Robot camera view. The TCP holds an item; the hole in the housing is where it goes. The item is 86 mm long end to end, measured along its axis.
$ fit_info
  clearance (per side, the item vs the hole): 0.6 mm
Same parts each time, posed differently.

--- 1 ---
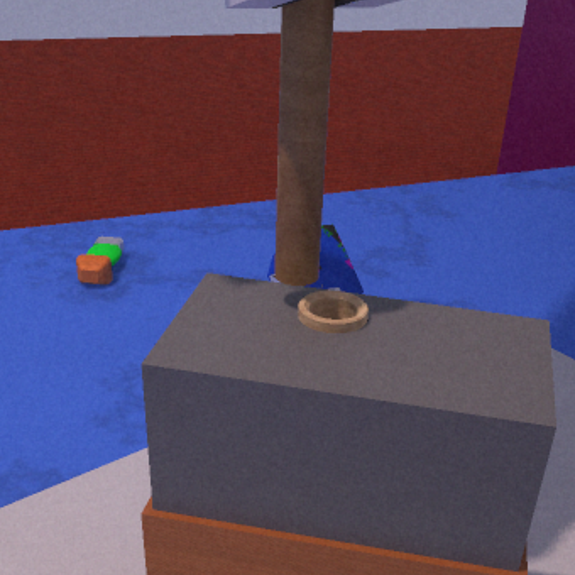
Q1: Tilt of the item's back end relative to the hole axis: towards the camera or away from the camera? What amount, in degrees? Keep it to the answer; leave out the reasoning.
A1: 0°
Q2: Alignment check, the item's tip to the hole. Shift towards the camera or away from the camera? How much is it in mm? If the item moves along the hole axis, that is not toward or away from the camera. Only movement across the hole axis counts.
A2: towards, 7 mm
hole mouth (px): (333, 305)
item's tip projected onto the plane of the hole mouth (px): (296, 291)

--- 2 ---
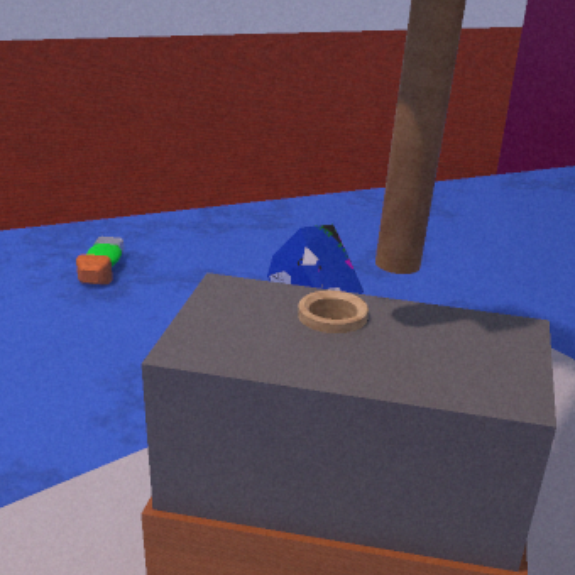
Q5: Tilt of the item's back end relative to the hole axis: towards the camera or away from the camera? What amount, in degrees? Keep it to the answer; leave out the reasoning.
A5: away, 1°
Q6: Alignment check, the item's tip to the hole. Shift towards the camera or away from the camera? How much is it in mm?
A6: towards, 1 mm
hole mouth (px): (333, 305)
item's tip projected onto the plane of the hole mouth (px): (392, 308)

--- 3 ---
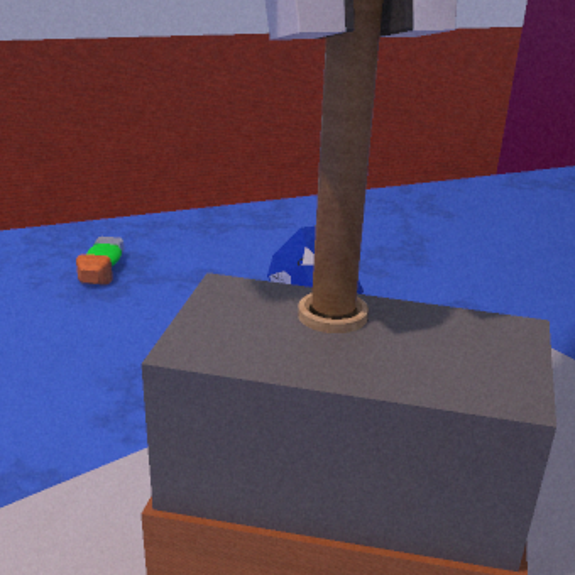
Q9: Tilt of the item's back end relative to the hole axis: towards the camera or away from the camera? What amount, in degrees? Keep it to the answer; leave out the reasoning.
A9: 0°
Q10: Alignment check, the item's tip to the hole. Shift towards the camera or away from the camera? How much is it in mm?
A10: 0 mm
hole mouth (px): (333, 305)
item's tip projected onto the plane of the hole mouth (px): (333, 305)

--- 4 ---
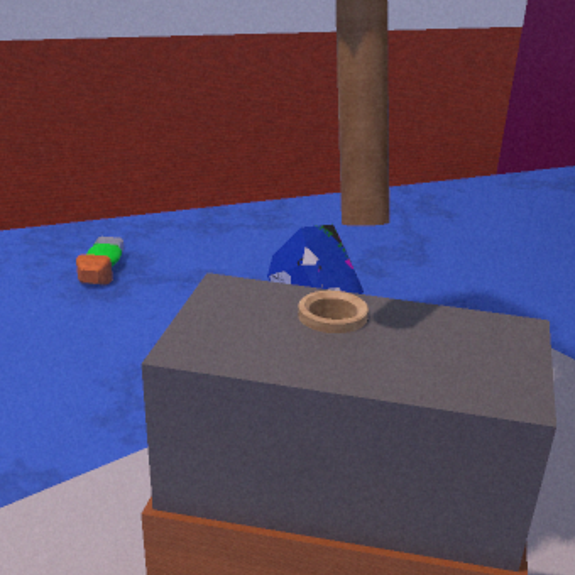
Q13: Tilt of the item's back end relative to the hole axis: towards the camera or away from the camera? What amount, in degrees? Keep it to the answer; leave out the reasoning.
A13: away, 16°
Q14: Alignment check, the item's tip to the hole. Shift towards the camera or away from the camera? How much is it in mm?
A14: away, 4 mm
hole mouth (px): (333, 305)
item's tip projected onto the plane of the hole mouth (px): (357, 314)

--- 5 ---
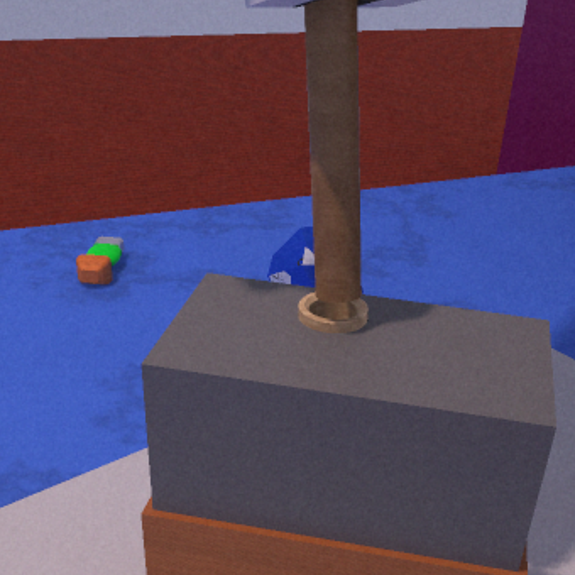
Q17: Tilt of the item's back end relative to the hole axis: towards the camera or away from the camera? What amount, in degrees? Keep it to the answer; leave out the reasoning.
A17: away, 7°
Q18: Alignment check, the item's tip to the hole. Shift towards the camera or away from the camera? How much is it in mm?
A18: away, 5 mm
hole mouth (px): (333, 305)
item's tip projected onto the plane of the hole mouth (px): (337, 314)
